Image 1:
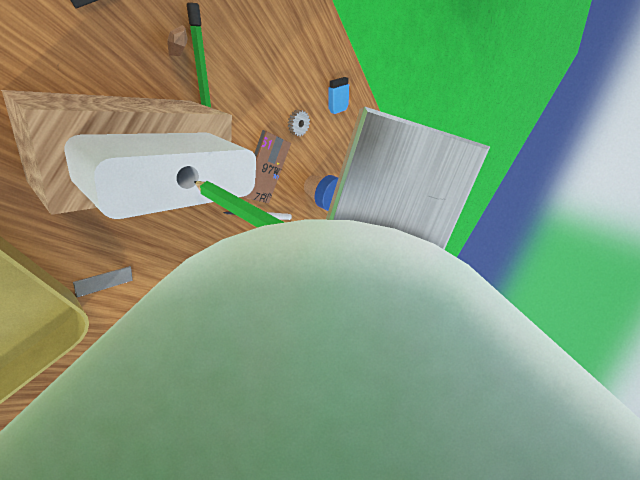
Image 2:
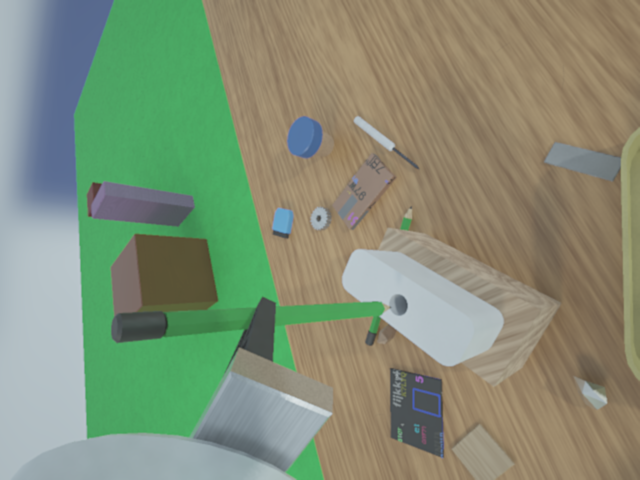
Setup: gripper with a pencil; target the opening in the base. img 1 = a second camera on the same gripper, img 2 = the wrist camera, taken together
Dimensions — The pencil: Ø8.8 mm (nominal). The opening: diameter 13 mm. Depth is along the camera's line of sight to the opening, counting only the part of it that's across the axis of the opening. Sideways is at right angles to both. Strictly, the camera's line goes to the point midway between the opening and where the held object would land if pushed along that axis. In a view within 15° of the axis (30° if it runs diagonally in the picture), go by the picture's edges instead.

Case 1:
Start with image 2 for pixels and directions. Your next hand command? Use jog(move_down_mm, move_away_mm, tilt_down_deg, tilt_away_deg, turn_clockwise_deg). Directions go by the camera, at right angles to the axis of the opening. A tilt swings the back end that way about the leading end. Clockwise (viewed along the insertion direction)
jog(-0.8, 0.2, 2, -2, 0)
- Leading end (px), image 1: (194, 181)
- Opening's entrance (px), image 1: (187, 177)
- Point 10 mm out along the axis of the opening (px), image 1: (197, 183)
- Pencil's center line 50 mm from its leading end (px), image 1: (255, 216)
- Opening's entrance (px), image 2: (398, 304)
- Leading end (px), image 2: (390, 307)
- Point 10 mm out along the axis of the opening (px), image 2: (389, 306)
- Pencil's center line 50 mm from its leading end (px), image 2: (329, 311)
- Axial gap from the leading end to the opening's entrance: 8.8 mm
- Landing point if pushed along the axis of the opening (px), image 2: (398, 306)
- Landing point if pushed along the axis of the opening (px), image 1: (186, 176)
